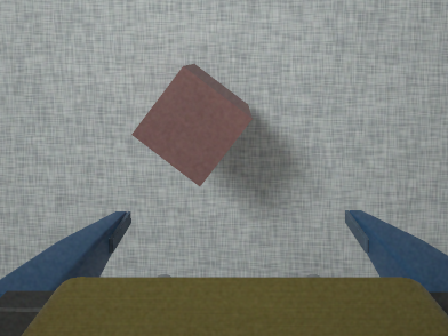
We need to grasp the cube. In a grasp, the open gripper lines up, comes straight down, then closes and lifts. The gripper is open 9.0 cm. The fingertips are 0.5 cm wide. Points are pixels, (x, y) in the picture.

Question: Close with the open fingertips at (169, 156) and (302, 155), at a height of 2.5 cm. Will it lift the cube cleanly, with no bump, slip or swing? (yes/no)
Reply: no
